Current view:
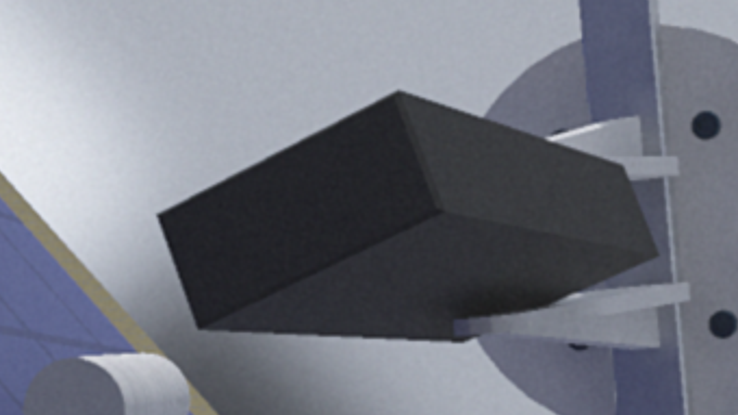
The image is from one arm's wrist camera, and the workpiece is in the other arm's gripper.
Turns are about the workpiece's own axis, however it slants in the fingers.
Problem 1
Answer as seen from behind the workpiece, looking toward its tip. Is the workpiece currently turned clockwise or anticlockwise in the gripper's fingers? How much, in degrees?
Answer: Clockwise, 18 deg
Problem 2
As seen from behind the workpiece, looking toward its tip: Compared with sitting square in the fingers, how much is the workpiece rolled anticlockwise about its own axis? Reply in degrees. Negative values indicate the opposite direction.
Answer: -18
